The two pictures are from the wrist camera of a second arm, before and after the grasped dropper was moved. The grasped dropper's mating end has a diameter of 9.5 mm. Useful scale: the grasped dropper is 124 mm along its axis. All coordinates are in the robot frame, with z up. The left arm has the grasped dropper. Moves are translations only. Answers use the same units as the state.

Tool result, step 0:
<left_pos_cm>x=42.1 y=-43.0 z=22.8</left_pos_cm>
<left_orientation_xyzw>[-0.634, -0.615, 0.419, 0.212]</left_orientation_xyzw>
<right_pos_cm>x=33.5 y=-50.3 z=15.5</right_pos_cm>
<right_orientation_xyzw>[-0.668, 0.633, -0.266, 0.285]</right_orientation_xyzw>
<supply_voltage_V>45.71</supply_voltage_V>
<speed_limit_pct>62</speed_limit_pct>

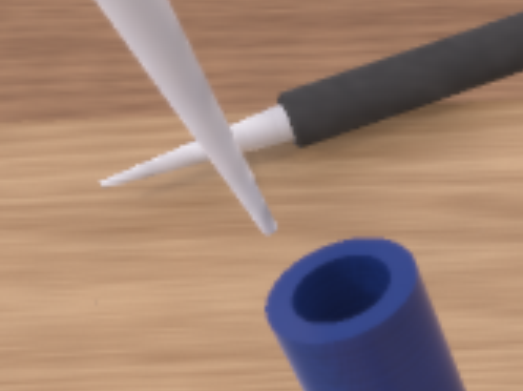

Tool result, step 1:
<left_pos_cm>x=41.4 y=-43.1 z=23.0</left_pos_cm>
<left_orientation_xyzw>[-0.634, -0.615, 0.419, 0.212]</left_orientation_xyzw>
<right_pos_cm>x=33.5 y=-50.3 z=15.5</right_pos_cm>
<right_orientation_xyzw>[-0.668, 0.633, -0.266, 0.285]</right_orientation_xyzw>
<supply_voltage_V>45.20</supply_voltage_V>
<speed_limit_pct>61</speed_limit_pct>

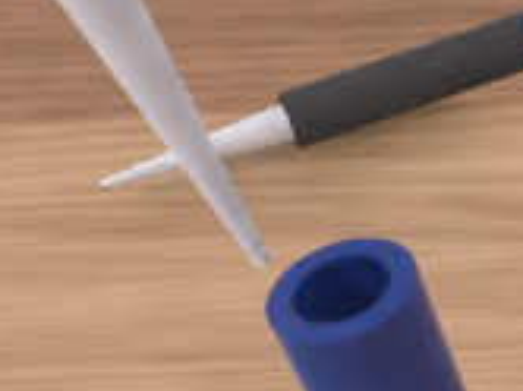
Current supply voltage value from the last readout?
45.20 V
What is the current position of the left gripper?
x=41.4 y=-43.1 z=23.0
